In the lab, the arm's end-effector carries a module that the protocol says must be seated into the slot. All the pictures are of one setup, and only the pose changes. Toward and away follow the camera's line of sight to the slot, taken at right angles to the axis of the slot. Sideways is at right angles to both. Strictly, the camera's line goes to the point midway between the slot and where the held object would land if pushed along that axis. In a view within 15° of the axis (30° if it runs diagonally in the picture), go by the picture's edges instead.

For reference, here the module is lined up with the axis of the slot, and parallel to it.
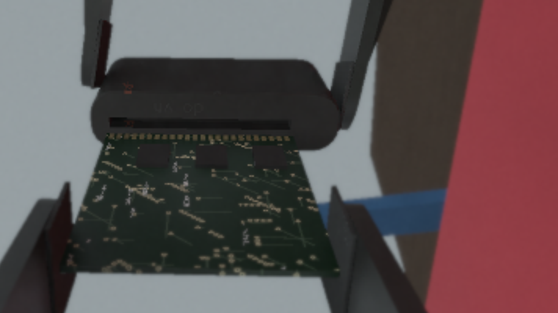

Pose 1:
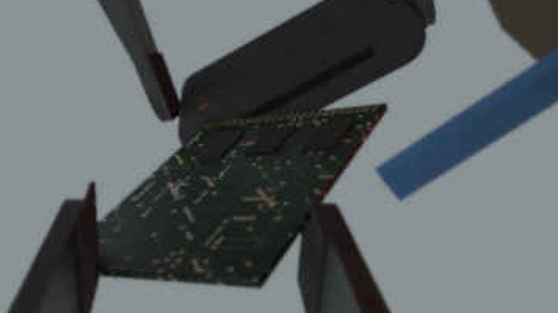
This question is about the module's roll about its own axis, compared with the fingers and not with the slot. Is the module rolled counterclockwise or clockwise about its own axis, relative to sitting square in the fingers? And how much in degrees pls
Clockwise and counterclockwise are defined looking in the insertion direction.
Counterclockwise, 23.0°

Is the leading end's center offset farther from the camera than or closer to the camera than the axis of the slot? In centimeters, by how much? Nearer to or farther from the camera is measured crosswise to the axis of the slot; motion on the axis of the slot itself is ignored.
Farther, 0.05 cm

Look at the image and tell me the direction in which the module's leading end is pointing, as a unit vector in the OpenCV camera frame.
[0.51, -0.52, 0.68]

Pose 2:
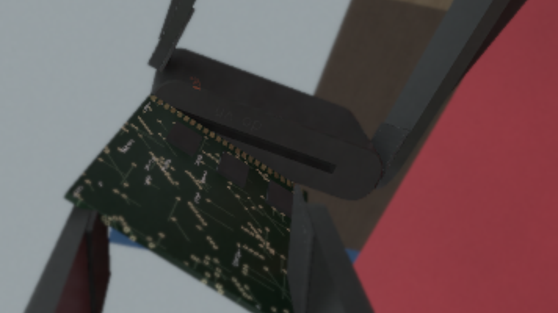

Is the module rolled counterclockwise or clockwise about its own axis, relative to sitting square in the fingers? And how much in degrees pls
Clockwise, 30.2°

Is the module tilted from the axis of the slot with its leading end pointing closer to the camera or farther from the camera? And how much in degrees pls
Farther, 3.6°

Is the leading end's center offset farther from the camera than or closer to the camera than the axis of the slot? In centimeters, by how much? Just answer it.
Closer, 0.37 cm

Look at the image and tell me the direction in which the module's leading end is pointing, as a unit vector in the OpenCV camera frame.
[0.18, -0.39, 0.90]

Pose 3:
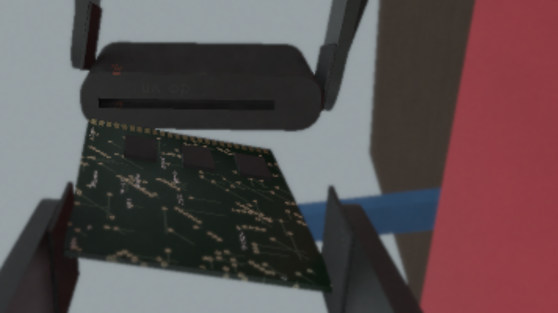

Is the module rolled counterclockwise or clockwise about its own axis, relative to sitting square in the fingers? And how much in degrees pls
Clockwise, 11.3°

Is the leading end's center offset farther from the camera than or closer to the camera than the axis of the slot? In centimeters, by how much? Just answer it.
Farther, 0.31 cm

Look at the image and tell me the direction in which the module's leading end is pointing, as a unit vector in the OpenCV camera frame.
[-0.06, -0.43, 0.90]
